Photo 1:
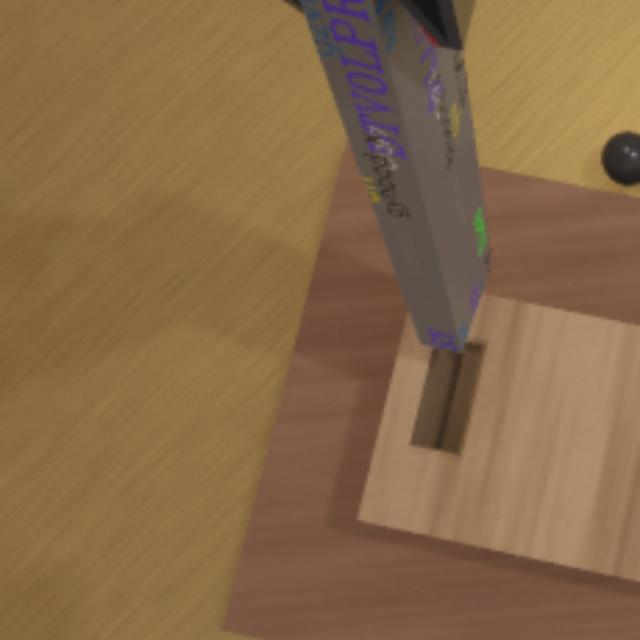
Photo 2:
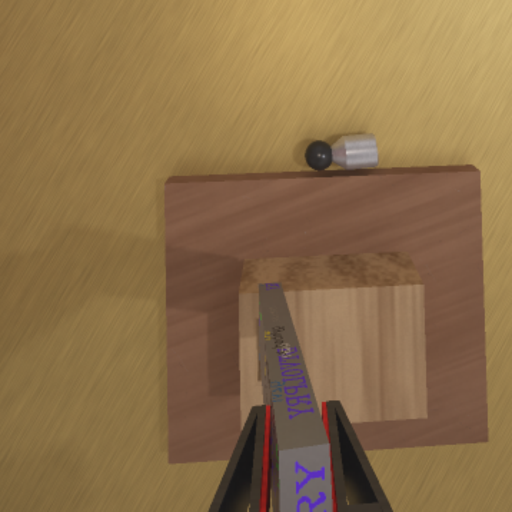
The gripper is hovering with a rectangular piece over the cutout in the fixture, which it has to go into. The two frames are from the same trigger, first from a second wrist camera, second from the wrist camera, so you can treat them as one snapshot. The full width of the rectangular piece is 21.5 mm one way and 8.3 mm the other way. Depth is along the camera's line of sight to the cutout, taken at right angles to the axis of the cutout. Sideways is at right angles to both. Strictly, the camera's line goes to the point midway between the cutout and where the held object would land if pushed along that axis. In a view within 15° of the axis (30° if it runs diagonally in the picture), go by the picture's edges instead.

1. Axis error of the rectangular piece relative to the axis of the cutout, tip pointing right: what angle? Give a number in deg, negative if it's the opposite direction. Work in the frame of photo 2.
-4
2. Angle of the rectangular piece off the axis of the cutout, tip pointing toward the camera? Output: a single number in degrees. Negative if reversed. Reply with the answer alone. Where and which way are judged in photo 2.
-18
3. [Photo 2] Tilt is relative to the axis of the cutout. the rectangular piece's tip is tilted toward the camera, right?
no
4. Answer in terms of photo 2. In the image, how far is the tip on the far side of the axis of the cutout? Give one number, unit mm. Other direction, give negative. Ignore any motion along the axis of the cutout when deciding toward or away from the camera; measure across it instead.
-18.5
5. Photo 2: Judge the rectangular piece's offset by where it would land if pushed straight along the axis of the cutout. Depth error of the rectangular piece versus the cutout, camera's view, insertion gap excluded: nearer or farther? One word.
nearer
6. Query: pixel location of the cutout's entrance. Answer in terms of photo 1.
(445,394)
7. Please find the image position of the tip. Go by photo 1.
(457,301)
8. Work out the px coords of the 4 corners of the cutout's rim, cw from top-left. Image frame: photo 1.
(434,334), (482,344), (456,455), (407,444)
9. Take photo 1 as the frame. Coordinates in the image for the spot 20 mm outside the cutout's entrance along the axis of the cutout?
(413,384)
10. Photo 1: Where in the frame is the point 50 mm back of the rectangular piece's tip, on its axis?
(421,148)
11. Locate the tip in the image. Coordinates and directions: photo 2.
(270,316)
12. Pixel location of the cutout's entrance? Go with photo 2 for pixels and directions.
(270,351)
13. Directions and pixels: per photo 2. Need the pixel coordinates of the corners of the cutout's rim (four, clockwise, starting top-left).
(256,320), (283,319), (284,381), (257,383)
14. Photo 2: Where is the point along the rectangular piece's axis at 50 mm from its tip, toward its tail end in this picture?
(280,377)
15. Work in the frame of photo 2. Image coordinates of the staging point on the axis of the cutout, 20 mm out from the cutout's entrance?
(268,394)
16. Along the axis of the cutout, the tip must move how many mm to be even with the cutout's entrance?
8.2 mm
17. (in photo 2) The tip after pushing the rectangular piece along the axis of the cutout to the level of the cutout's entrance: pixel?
(271,302)
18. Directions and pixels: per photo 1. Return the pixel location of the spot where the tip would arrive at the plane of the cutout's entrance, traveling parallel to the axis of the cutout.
(468,308)
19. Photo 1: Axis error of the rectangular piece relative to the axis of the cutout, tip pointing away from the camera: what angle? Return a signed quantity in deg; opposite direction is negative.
1
